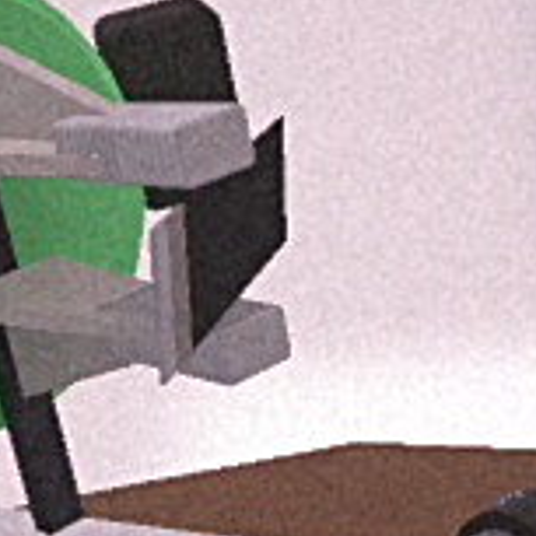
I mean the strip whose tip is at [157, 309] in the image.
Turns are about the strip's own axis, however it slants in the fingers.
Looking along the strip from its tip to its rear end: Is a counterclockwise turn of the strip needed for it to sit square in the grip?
yes

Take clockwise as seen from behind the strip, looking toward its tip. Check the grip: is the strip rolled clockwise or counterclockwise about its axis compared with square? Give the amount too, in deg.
9° counterclockwise
